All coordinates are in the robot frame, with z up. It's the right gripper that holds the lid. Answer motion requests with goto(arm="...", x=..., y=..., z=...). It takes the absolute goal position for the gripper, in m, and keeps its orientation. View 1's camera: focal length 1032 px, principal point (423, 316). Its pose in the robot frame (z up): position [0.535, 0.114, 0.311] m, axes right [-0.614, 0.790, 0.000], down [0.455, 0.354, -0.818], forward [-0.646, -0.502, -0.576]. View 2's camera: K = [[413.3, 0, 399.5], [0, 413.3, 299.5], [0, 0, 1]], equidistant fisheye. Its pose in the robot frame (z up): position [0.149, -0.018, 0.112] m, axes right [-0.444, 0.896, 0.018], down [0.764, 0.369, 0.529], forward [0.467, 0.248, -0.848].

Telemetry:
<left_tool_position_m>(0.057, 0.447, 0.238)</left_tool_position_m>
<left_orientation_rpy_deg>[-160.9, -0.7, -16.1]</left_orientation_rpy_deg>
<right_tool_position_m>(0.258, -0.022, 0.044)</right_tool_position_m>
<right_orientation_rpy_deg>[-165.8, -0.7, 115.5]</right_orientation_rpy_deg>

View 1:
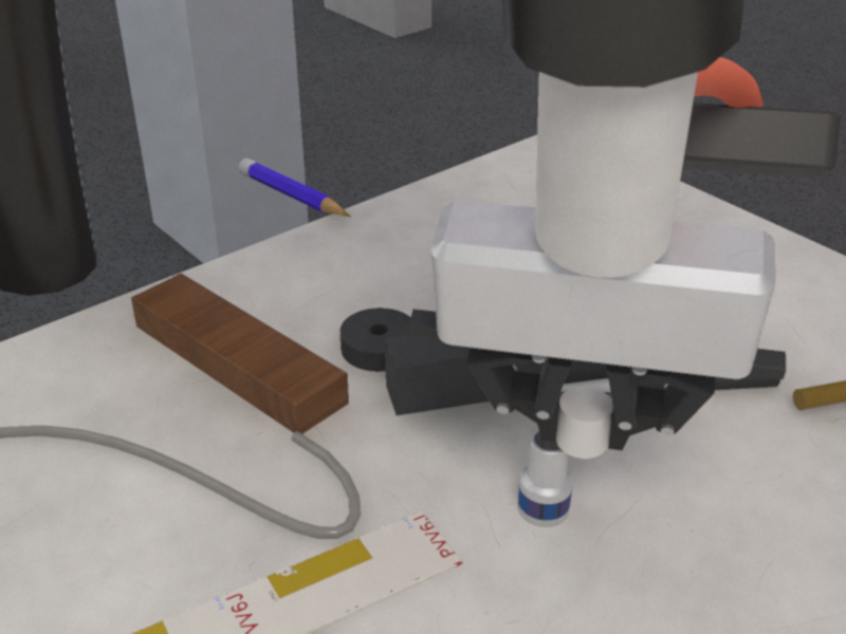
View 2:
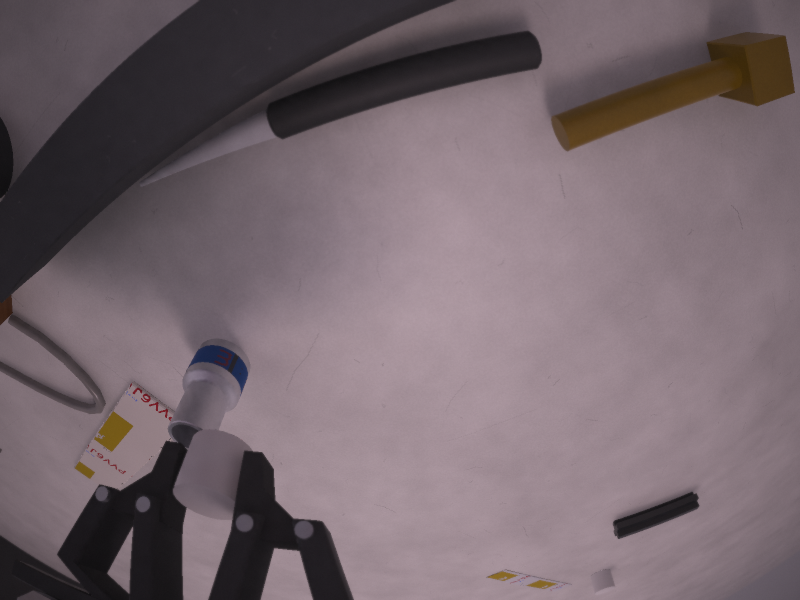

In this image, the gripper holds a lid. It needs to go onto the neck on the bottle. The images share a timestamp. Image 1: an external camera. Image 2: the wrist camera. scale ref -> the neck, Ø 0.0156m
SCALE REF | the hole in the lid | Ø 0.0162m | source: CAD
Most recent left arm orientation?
[-160.9, -0.7, -16.1]
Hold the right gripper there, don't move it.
goto(arm="right", x=0.258, y=-0.022, z=0.044)
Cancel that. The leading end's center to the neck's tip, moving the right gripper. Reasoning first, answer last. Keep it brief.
Now at (0.258, -0.022, 0.044)
Move by (0.005, -0.012, -0.003)
x: 0.258 + 0.005 = 0.263
y: -0.022 - 0.012 = -0.034
z: 0.044 - 0.003 = 0.041
Answer: goto(arm="right", x=0.263, y=-0.034, z=0.041)
